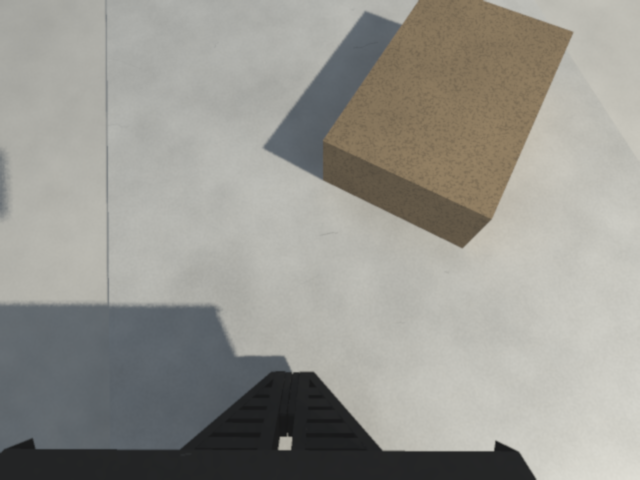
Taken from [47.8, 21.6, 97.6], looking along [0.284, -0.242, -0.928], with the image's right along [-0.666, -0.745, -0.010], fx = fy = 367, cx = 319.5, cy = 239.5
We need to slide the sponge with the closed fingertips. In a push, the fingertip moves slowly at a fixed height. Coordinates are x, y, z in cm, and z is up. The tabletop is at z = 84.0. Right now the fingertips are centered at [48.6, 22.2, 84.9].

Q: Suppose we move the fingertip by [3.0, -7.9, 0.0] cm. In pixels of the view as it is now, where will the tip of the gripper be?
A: [395, 180]

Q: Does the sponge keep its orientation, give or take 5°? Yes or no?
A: Yes

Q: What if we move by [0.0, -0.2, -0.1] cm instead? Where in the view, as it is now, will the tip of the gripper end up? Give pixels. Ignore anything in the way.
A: [298, 376]
